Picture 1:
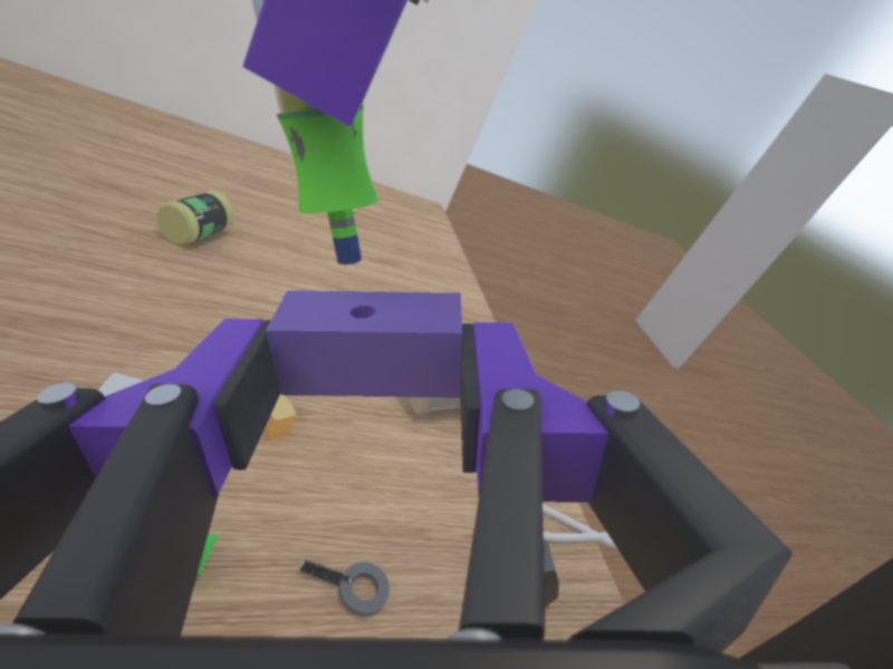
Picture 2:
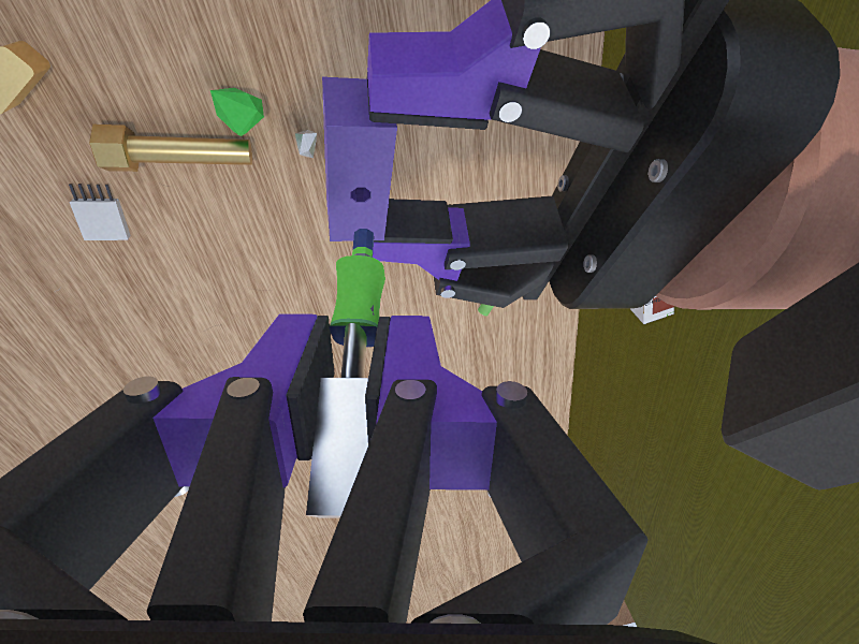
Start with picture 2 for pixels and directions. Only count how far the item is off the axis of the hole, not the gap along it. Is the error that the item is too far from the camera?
Yes

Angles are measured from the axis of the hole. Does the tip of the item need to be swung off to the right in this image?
No.

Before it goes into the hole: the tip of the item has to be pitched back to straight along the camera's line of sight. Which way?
Away from the lens
